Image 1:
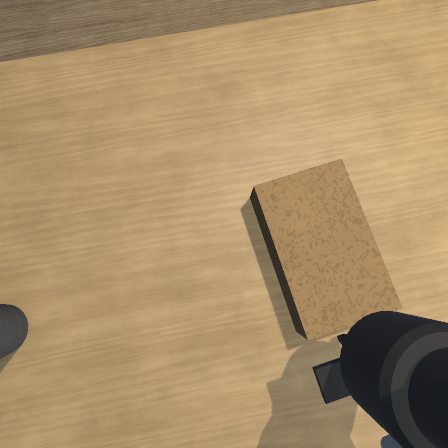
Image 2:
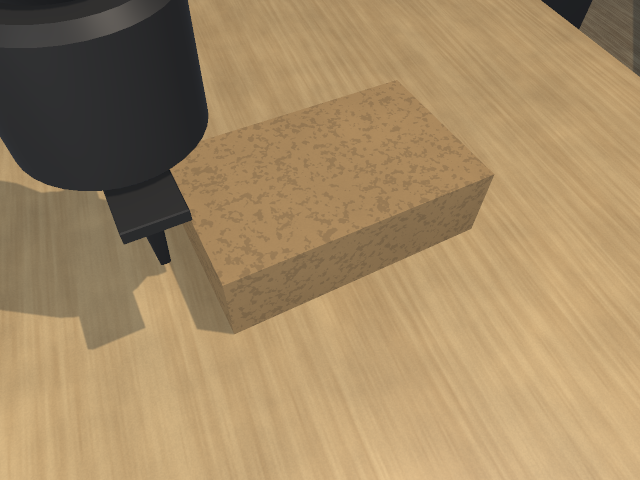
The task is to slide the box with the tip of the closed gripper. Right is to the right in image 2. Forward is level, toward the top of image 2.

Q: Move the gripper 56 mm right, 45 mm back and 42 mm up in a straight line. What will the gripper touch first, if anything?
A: The box
